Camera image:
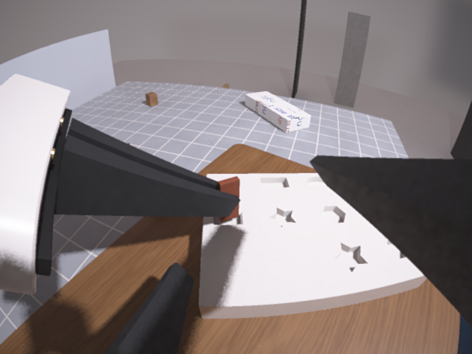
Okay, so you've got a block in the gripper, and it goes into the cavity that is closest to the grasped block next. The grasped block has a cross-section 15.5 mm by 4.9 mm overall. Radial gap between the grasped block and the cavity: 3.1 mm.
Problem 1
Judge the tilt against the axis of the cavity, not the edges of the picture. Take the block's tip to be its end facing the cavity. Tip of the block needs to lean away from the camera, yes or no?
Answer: Yes

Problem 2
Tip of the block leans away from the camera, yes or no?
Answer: No

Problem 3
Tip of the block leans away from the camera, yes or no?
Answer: No

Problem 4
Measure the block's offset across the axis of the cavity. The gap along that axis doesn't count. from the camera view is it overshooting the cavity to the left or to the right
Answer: to the right

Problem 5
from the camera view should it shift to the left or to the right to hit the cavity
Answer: to the left

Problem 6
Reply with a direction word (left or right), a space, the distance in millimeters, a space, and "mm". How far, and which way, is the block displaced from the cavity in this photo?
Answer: right 1.3 mm

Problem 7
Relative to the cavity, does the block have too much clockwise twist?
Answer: No.

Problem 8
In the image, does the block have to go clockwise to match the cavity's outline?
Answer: Yes.

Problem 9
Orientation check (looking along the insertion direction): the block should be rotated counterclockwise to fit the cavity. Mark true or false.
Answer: False
